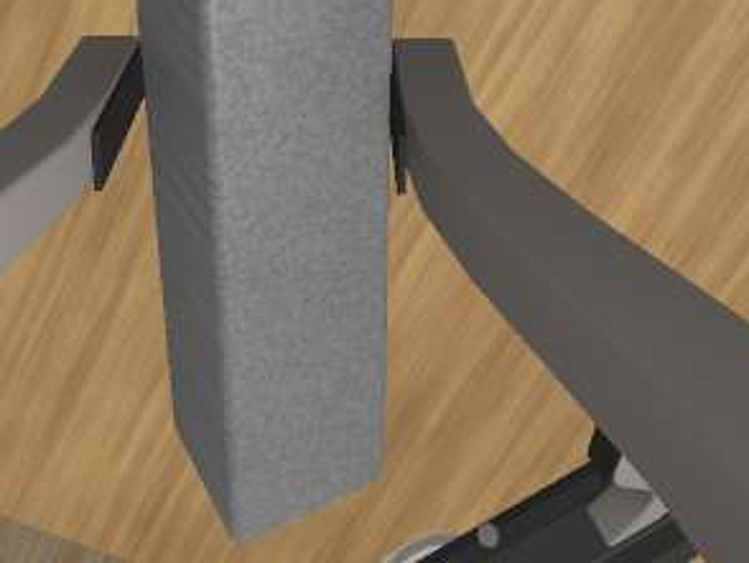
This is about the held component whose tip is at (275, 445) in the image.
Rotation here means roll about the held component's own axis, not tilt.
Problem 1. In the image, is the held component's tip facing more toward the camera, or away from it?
Away
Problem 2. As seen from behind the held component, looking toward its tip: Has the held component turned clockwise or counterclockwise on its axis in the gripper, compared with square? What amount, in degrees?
Counterclockwise, 30 degrees
